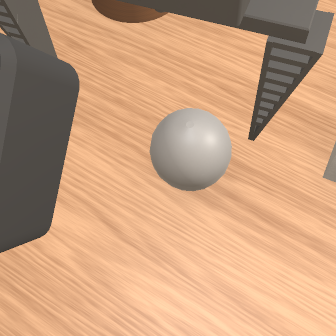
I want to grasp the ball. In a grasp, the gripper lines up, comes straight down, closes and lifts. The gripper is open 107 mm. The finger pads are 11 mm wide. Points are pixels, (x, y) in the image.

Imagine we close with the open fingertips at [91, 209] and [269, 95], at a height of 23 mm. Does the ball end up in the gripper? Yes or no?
Yes
